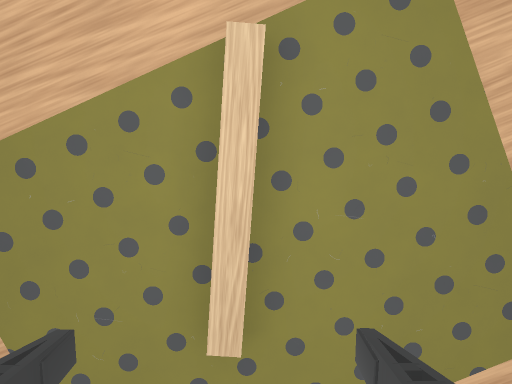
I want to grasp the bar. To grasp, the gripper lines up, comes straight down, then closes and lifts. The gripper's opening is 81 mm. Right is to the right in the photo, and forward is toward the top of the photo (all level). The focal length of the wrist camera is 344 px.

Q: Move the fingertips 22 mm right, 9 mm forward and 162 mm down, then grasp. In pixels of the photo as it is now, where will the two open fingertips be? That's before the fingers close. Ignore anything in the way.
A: (212, 210) and (320, 210)

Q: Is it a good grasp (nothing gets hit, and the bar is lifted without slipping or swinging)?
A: Yes.

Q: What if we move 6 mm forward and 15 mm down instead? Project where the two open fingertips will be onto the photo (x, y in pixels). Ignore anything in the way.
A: (97, 302) and (342, 302)

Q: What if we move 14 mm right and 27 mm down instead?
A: (152, 303) and (372, 302)
